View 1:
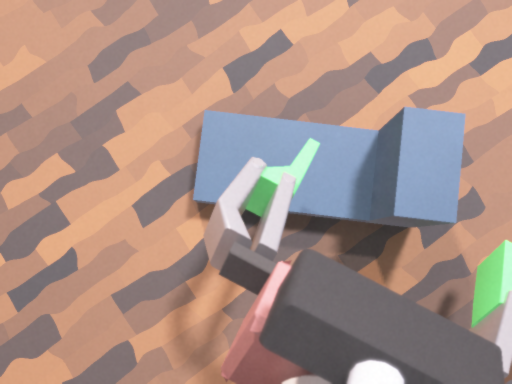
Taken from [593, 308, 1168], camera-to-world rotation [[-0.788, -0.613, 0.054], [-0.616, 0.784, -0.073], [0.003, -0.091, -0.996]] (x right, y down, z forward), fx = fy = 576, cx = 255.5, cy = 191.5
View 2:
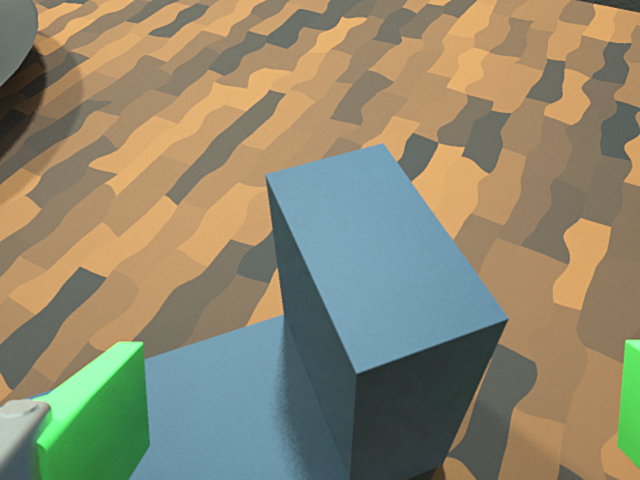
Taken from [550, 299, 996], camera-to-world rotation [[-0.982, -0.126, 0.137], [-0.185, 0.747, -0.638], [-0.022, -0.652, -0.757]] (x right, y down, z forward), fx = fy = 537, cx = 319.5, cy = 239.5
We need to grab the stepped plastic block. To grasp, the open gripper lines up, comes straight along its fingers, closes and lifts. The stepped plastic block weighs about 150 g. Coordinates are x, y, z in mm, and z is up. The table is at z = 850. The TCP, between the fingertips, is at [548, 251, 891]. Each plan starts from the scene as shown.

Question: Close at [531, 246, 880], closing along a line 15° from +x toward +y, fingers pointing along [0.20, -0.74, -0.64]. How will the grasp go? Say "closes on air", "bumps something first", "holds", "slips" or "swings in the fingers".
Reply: holds

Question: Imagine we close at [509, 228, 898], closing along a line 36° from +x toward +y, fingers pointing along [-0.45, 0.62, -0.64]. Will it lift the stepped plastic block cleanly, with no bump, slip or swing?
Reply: No

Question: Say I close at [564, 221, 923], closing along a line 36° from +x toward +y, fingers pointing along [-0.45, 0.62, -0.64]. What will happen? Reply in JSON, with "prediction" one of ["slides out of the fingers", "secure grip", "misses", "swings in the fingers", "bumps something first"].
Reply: {"prediction": "secure grip"}

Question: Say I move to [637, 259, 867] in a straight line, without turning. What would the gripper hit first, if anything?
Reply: The stepped plastic block

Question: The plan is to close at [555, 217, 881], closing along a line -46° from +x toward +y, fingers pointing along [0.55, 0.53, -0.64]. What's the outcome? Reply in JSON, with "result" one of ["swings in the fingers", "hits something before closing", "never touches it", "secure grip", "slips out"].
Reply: {"result": "secure grip"}

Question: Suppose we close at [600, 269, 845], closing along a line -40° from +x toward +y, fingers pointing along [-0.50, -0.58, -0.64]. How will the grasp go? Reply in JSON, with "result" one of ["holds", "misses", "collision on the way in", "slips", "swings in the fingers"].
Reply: {"result": "collision on the way in"}

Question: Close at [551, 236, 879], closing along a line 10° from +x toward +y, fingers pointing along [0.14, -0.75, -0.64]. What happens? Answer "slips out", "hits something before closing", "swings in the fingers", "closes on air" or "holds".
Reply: holds

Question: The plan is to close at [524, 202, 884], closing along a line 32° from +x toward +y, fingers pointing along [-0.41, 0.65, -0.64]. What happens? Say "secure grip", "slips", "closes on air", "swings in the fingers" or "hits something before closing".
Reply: hits something before closing

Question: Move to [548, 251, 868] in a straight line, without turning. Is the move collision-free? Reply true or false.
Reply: false

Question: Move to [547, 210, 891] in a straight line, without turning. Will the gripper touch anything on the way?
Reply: No.
